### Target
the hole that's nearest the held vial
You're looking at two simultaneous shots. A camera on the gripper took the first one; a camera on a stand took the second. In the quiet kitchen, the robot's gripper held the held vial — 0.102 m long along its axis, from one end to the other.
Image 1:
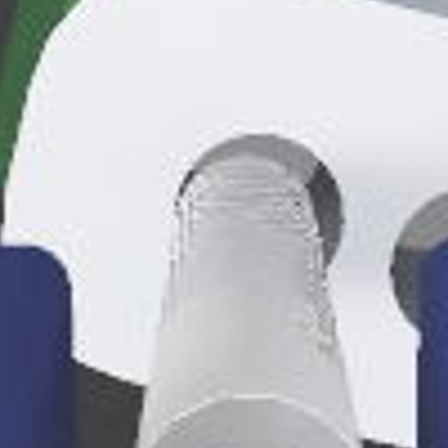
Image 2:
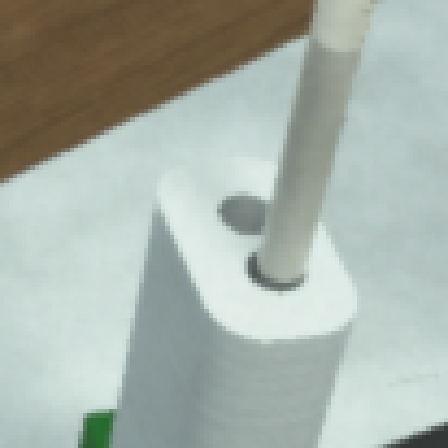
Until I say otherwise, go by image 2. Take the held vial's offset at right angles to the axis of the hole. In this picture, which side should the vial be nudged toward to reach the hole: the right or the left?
It should be nudged toward the left.
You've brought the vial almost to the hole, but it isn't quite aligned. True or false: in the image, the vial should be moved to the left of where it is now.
True
